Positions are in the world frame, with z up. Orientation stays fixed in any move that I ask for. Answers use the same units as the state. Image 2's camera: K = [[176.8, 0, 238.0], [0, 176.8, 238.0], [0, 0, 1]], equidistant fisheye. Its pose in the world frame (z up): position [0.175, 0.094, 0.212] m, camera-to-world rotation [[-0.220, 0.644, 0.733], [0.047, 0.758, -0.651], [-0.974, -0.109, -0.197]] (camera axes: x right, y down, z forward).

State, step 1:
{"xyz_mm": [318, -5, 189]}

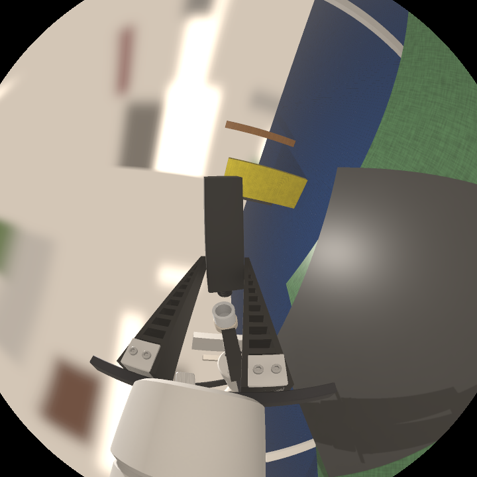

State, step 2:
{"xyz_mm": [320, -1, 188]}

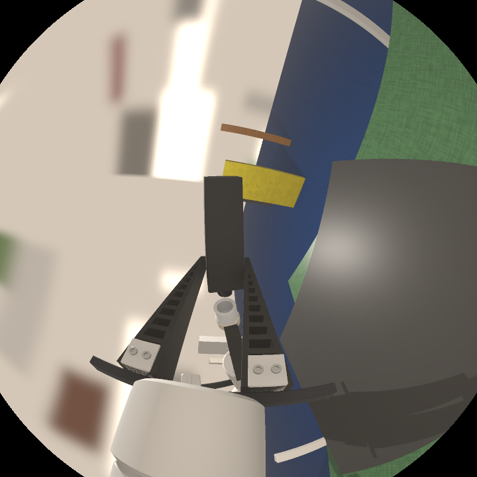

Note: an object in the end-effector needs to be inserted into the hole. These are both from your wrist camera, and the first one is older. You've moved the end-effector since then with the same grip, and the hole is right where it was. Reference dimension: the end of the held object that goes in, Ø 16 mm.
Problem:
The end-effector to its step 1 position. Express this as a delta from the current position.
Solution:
[-2, -4, 1]
